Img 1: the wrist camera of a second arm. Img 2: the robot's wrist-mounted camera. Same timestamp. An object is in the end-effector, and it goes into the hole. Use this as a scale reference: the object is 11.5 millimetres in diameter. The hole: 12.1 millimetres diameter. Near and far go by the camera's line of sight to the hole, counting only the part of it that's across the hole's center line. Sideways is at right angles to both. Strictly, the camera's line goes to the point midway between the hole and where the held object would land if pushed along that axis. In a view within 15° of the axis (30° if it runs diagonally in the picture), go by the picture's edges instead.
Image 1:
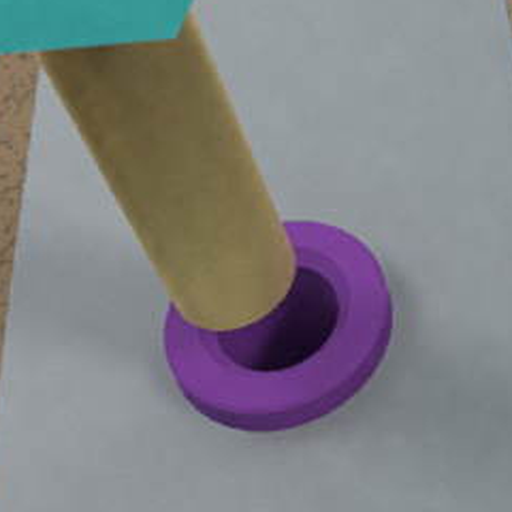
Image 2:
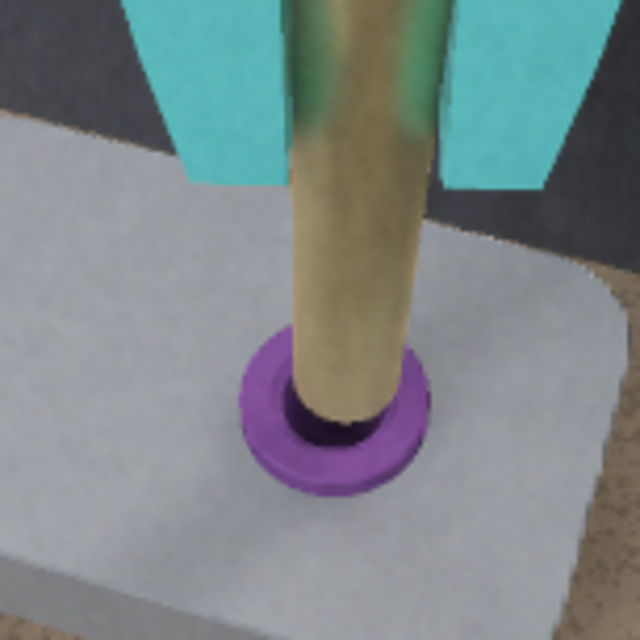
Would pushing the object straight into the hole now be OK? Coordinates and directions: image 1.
Not yet. Tilt the object's top 2° right, pivoting on its lower end. Move the object 2.3 mm right and 1.4 mm farther from the camera. Then push it straight in.
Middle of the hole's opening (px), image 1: (274, 309)
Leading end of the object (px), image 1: (233, 274)
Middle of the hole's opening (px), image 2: (334, 395)
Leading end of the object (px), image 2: (346, 373)
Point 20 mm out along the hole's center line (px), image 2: (333, 300)
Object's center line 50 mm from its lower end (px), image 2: (367, 64)
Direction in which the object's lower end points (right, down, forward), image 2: [-0.02, 0.39, 0.92]
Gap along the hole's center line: 9.2 mm
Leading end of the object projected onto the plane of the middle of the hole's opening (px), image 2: (346, 414)
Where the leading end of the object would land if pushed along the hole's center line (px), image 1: (256, 330)
